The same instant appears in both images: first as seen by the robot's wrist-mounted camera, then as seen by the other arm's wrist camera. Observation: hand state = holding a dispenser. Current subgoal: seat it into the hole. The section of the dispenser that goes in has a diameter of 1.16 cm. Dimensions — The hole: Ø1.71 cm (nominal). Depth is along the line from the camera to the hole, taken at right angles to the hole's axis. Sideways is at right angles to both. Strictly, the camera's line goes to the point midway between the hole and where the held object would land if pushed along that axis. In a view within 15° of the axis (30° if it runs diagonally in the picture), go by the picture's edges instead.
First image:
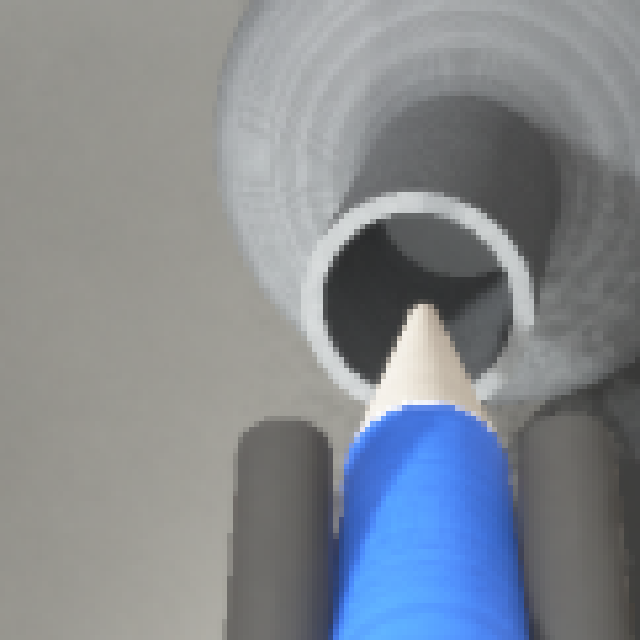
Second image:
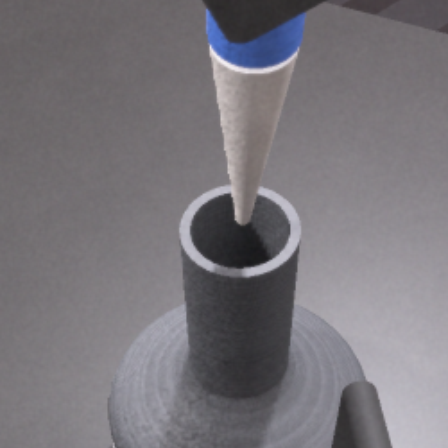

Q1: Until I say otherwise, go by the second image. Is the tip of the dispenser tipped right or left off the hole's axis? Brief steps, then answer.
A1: Tip at (242, 219)
30 mm back along its center line: (251, 88)
If it were straight, that would be at (244, 70)
The difference has a component of 6.9 px right
At about 7.38 px/mm, that's 6.9 / 7.38 = 0.9 mm
Its back end leans asin(0.9 / 30) = 2° that way, so its tip points left
So: left
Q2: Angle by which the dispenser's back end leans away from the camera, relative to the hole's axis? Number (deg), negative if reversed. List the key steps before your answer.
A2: If it were straight, the dispenser would be seen about 42° from end-on
It's seen about 35° from end-on
Its back end leans 42 - 35 = 7° towards the camera, so its tip points away from the camera
So: -7
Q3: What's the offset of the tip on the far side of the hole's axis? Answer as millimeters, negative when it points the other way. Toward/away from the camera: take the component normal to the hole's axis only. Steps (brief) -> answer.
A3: The second image: tip at (242, 219), hole at (239, 229)
The first image: tip at (424, 316), hole at (417, 306)
Let g be the gap along the axis, d the offset away from the second image's camera, and s the offset to the right in the second image
s ≈ 0.5 mm
In the second image it looks 1.6 mm out along the axis: 0.66 g + 0.75 d = 1.6
In the first image it looks 0.8 mm across the axis (right is positive): -0.99 d - 0.11 s = 0.8
Solving: g = 3.4 mm, d = -0.9 mm
So: -0.9
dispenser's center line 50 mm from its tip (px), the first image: (427, 538)
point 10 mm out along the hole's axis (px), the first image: (403, 341)
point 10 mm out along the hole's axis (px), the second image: (240, 187)
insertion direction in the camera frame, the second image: [0.05, 0.51, 0.86]
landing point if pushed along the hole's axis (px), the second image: (242, 233)
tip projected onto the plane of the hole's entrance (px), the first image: (428, 304)
